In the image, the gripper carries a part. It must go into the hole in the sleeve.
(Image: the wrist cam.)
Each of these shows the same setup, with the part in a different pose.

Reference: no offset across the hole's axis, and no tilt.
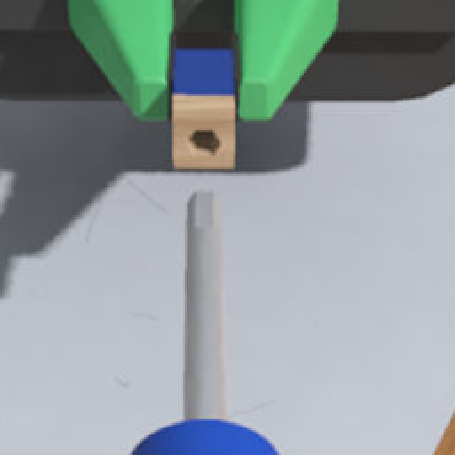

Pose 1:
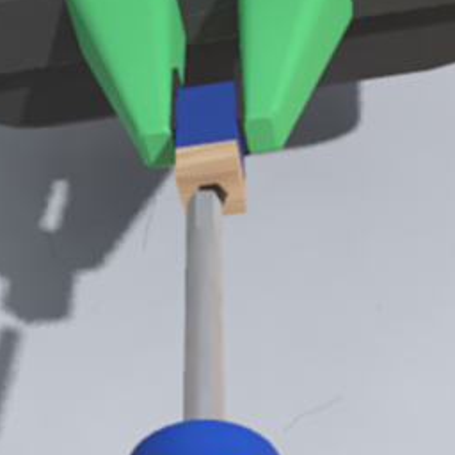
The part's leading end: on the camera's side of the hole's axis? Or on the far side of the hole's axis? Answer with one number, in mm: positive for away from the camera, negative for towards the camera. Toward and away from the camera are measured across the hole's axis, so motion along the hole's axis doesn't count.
-6
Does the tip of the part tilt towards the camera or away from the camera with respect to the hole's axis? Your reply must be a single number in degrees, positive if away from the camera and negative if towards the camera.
6.6

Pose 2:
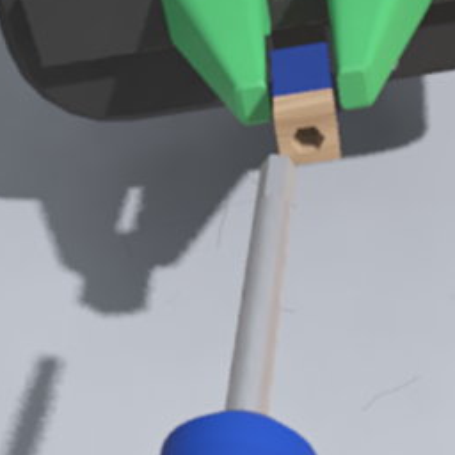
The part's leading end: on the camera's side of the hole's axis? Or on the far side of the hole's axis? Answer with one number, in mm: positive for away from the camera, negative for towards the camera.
-9
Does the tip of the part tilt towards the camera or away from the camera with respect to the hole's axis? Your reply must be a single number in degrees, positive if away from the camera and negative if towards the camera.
-3.5

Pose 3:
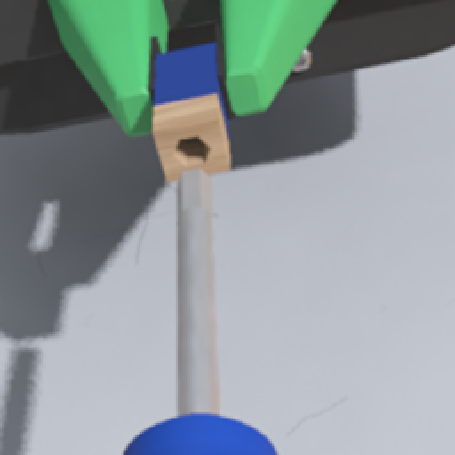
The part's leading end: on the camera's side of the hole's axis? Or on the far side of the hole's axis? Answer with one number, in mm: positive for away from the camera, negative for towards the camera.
2
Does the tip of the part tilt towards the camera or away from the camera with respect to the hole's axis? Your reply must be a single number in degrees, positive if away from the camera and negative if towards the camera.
-1.9

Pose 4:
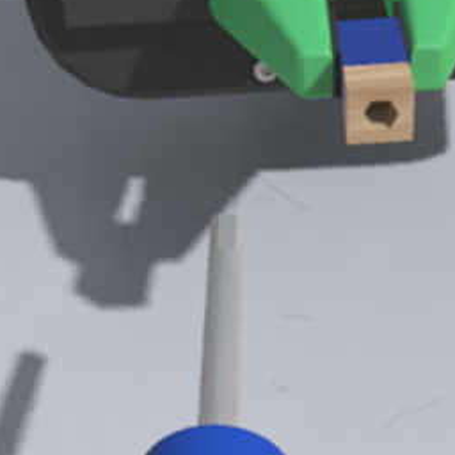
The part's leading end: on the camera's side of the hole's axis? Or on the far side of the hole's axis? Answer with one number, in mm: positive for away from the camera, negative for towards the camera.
12
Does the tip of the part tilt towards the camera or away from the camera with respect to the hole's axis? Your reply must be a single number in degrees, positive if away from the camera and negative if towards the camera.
1.8

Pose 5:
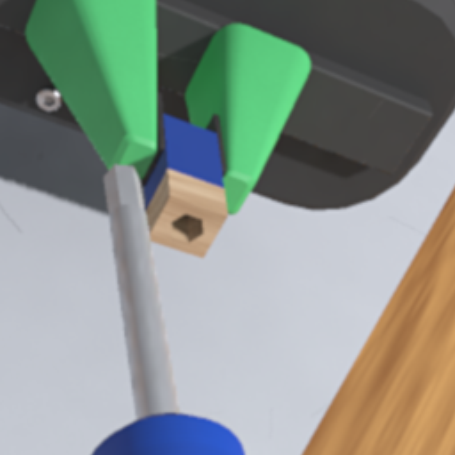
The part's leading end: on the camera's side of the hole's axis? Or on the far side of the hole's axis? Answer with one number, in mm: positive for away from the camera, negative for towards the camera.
-12
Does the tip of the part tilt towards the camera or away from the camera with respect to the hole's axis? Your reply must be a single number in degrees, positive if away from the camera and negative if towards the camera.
-2.1

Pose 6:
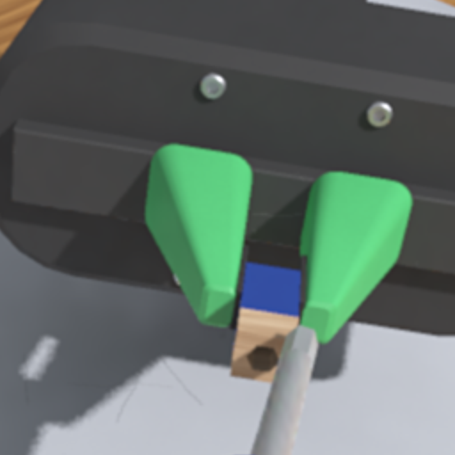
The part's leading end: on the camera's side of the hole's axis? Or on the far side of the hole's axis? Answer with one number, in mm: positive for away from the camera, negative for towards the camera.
-5
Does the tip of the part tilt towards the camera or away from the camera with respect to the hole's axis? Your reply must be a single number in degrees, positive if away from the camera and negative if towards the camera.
8.6

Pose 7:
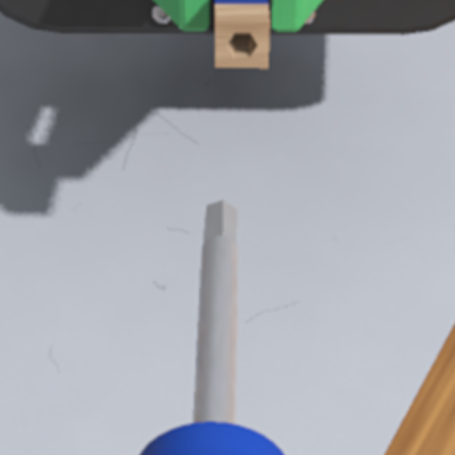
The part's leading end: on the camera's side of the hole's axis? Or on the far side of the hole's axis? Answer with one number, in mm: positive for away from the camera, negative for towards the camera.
2
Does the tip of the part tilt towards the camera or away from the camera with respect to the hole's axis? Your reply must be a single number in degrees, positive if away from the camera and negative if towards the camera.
0.9
